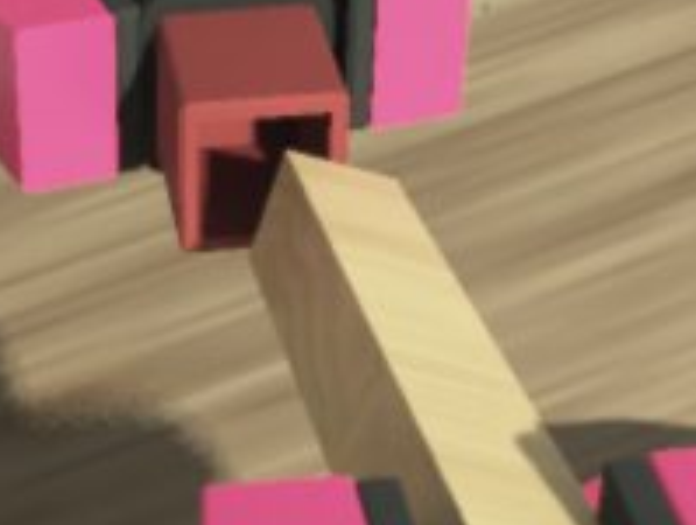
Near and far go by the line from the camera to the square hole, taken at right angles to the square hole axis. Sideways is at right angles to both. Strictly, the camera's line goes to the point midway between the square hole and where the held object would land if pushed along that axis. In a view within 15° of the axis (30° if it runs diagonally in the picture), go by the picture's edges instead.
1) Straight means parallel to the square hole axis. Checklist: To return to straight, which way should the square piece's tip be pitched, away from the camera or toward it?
The tip should be pitched 10° toward the camera.

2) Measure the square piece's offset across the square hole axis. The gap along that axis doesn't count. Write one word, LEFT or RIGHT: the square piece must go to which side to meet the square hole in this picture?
LEFT

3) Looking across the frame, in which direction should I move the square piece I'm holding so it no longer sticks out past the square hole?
To the left.

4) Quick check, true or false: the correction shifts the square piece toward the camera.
True

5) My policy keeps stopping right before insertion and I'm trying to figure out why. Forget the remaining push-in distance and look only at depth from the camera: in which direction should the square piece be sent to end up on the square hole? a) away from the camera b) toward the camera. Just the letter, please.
b

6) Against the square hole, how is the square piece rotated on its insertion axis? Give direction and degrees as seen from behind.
Clockwise 19°

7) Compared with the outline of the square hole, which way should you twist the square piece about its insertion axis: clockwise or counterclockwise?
Twist it counterclockwise.
